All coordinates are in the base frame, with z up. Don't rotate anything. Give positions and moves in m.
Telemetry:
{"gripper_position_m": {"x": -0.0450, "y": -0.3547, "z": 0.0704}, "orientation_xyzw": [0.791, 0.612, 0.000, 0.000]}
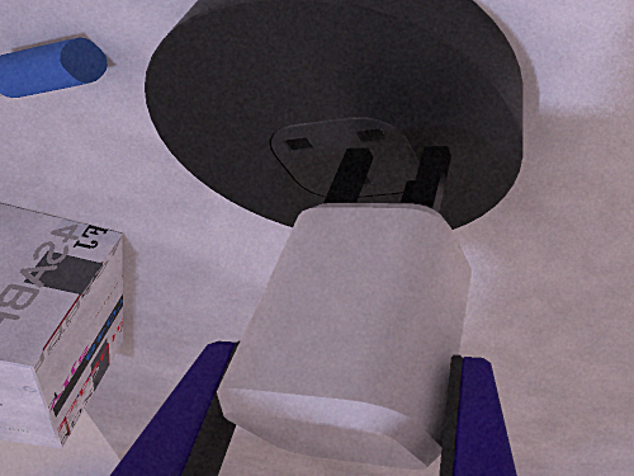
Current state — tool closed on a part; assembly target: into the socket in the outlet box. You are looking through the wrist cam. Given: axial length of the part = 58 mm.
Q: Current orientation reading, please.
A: [0.791, 0.612, 0.000, 0.000]
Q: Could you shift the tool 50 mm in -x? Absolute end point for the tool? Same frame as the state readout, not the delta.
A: {"x": -0.0950, "y": -0.3547, "z": 0.0704}
